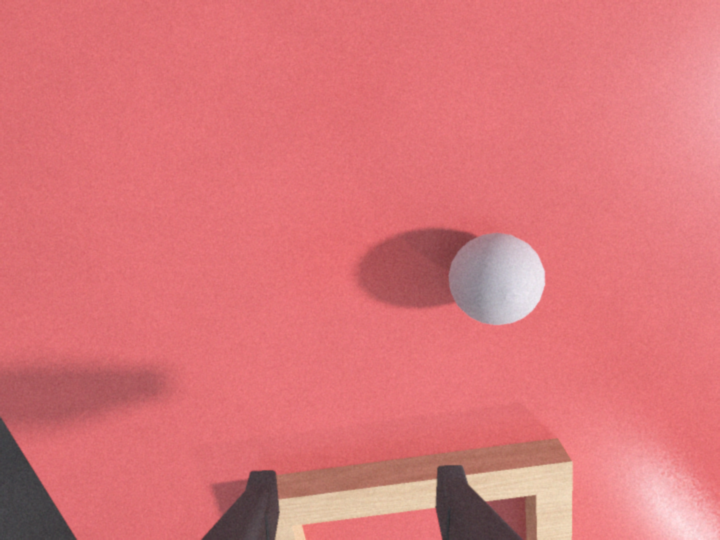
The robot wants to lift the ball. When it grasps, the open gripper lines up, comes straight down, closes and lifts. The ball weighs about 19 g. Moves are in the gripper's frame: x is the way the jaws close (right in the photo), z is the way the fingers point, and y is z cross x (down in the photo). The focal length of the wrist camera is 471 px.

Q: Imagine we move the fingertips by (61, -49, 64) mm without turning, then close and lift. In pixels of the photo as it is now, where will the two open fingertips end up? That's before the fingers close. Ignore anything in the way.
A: (437, 276) and (558, 273)

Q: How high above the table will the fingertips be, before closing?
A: 22 mm

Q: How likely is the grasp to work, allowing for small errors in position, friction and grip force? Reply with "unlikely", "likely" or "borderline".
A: likely

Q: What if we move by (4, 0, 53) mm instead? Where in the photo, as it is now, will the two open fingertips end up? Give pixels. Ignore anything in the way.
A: (305, 395) and (423, 392)

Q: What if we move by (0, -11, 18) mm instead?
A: (283, 427) and (428, 423)
